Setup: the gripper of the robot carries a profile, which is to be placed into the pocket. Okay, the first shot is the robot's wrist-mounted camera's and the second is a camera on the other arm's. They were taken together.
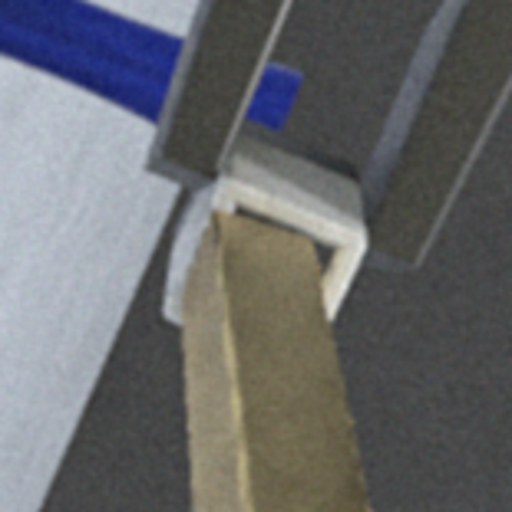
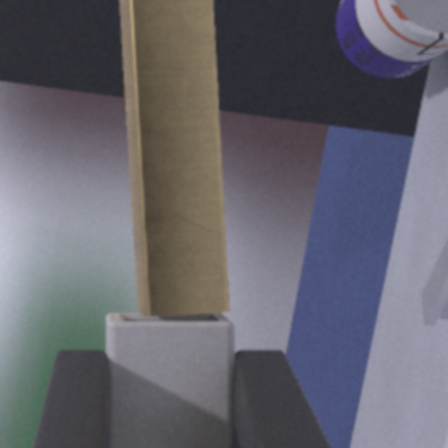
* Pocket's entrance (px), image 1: [264, 278]
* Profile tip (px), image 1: [246, 272]
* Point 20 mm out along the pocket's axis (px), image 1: [262, 338]
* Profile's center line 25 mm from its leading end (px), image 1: [258, 355]
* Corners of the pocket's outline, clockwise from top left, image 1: [235, 207], [338, 250], [292, 348], [191, 305]
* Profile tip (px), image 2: [182, 311]
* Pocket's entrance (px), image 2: [167, 317]
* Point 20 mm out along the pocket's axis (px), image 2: [168, 151]
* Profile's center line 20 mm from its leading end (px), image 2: [173, 145]
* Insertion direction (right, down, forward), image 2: [0.00, 1.00, 0.02]
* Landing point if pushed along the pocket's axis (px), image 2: [182, 317]
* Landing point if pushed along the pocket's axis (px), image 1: [247, 270]
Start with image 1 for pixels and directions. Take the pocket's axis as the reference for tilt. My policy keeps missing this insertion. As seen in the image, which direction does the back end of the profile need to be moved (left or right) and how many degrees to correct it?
Left, 3 degrees
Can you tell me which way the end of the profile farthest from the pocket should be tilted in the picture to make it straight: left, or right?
Left
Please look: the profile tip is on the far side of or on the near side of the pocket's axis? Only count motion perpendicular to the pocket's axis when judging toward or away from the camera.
Near side
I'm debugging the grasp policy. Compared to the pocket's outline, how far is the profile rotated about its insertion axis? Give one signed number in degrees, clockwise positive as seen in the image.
-5°
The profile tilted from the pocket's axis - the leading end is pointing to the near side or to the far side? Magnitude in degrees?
1 degree to the near side
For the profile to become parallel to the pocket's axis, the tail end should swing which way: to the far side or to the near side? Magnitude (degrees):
1 degree to the near side
